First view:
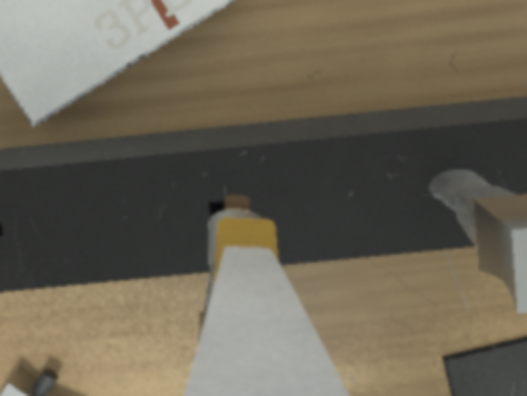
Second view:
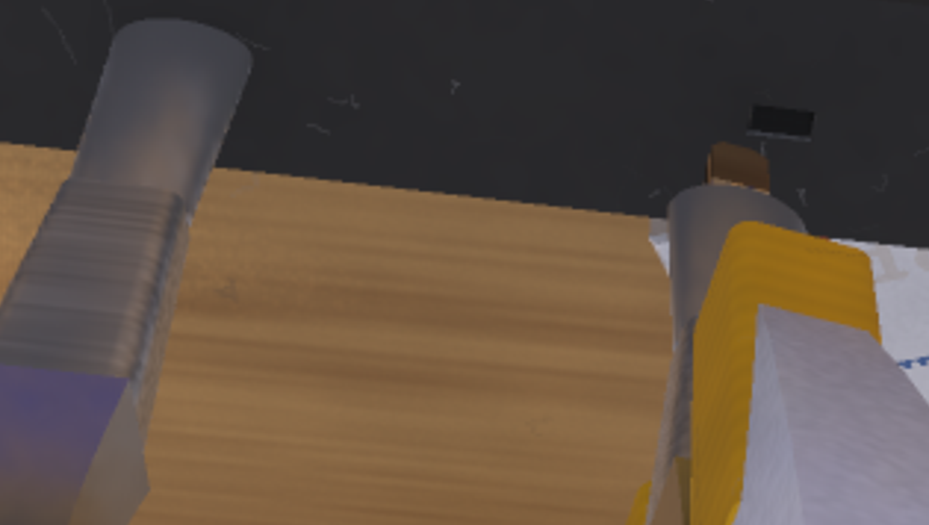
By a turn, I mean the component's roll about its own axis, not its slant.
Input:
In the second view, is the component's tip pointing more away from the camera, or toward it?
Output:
away
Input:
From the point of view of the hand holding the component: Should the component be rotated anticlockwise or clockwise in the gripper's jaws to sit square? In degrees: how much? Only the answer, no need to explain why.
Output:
0°
